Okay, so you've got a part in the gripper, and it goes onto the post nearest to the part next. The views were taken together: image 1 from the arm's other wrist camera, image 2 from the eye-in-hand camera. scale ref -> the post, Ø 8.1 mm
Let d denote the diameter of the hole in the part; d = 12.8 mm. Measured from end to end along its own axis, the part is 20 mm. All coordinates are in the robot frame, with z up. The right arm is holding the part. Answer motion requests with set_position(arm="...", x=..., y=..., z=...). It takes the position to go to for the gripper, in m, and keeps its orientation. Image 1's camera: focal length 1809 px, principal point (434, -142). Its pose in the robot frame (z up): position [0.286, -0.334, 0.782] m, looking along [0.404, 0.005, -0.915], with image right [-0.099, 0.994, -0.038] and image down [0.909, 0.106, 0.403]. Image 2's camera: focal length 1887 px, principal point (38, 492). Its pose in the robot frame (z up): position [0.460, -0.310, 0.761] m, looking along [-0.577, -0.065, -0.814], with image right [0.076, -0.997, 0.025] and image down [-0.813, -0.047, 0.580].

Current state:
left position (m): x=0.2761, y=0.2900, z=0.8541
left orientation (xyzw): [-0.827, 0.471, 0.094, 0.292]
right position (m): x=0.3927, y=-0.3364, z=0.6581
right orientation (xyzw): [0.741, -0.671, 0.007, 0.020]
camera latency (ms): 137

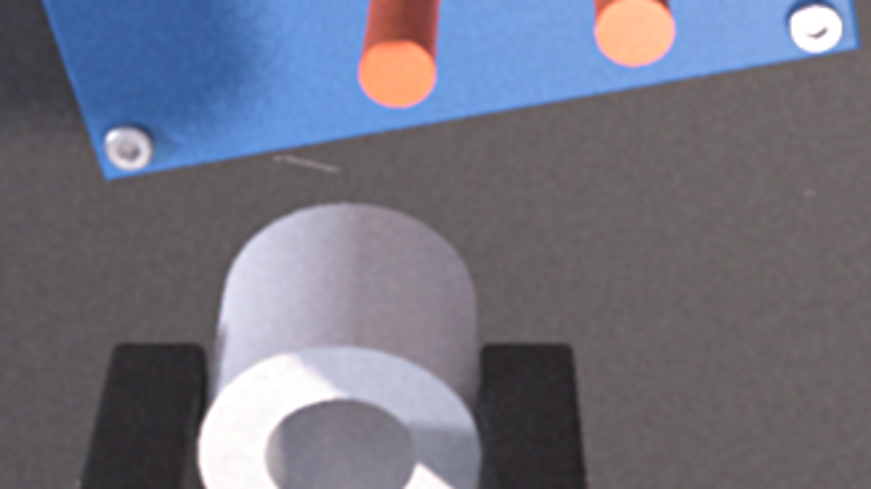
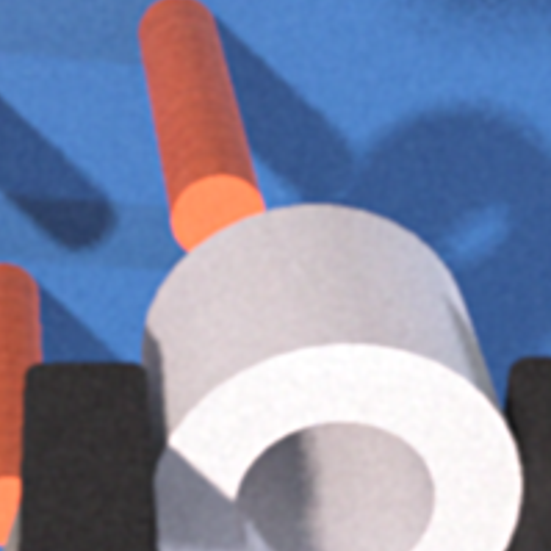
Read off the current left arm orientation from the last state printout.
[-0.827, 0.471, 0.094, 0.292]
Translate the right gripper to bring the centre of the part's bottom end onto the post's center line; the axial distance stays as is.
set_position(arm="right", x=0.3866, y=-0.3345, z=0.6581)
